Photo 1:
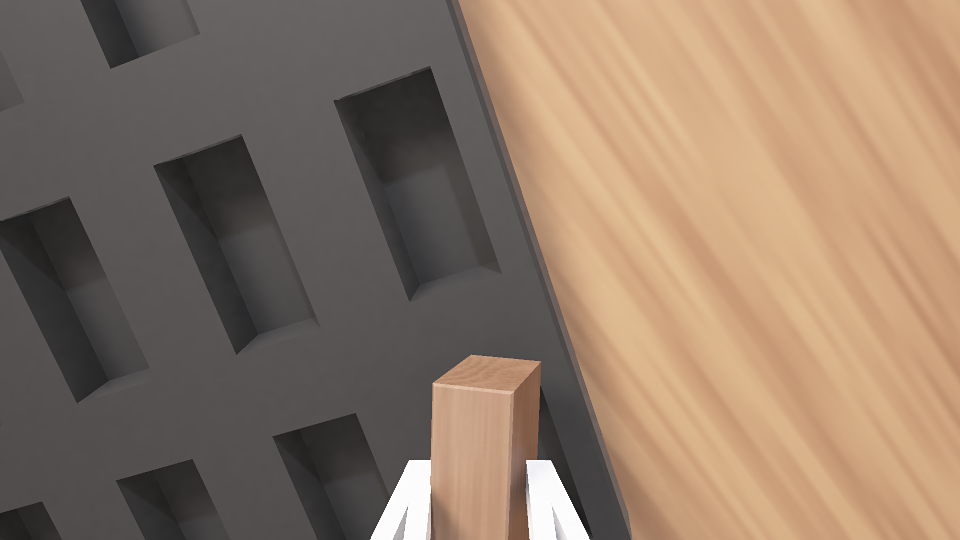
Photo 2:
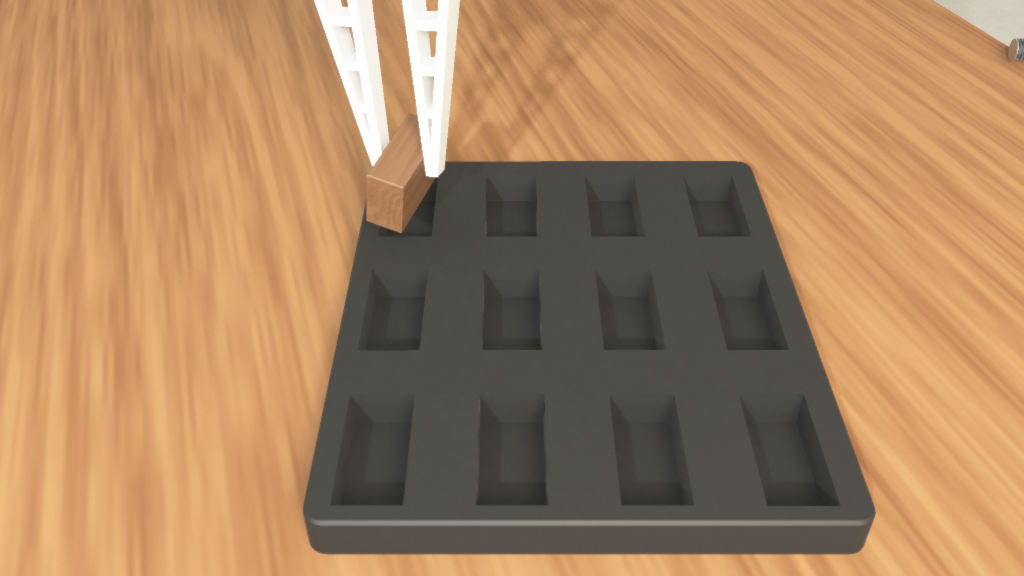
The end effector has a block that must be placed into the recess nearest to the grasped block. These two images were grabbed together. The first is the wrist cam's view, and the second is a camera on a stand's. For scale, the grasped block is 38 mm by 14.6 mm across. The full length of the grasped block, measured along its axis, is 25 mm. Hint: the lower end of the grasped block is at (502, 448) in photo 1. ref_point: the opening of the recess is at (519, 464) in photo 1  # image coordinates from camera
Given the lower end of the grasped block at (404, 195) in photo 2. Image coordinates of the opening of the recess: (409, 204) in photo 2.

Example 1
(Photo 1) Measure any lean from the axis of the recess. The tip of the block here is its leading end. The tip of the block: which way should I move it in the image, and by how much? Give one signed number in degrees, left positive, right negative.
11°
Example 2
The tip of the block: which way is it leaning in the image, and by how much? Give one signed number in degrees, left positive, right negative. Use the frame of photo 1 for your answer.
-11°
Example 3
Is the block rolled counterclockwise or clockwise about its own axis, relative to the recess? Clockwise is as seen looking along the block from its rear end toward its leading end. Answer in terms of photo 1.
clockwise
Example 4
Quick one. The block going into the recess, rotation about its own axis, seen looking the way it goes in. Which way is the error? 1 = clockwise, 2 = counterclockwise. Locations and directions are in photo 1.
1
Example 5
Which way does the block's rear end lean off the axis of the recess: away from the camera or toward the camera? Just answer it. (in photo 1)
toward
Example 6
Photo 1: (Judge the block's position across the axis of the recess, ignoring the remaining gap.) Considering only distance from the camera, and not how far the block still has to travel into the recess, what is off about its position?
It is too close to the camera
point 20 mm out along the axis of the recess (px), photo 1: (514, 515)
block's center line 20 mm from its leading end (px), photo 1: (476, 483)
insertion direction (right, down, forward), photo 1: [0.10, -0.27, 0.96]
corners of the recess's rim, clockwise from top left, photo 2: (389, 174), (438, 174), (431, 236), (378, 236)
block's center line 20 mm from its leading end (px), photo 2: (406, 158)
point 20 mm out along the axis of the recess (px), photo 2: (406, 162)
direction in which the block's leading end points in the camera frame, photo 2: [-0.12, 0.63, 0.77]
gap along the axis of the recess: 11 mm
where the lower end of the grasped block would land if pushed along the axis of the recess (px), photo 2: (406, 218)
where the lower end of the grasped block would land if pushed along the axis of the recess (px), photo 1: (506, 423)
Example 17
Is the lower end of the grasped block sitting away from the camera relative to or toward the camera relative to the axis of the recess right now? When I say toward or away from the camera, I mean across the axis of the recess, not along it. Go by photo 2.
toward
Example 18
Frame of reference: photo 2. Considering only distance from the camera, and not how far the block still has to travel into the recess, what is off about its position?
It is too close to the camera
